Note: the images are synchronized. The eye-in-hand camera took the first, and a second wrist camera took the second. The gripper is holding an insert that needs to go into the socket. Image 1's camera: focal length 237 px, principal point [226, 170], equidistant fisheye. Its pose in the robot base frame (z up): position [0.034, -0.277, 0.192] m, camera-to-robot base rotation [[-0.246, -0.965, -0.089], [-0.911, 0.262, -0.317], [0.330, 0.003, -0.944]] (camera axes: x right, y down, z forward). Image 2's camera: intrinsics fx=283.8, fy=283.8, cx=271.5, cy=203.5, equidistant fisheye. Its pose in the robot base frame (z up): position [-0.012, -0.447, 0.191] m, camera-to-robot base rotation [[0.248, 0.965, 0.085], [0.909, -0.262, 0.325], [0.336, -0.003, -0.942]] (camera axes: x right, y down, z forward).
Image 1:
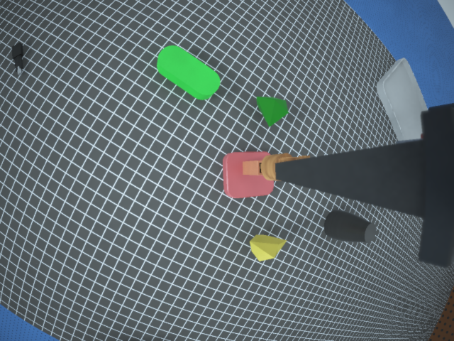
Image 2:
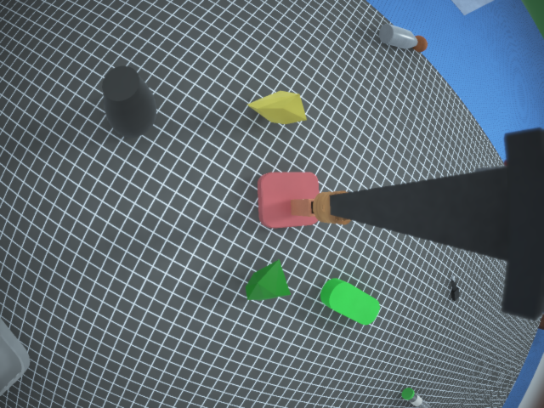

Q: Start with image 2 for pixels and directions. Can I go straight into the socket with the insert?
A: Yes. It's lined up and straight, so guide it straight in.
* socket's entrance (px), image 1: [262, 167]
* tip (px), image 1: [263, 167]
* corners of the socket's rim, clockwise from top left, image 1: [259, 162], [265, 162], [266, 172], [259, 172]
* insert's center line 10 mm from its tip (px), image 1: [269, 167]
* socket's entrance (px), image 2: [315, 207]
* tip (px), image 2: [315, 207]
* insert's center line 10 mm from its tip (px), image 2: [323, 207]
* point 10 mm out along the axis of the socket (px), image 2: [322, 207]
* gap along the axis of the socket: 1 mm
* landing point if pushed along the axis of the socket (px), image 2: [315, 207]
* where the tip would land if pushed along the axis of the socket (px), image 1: [262, 167]
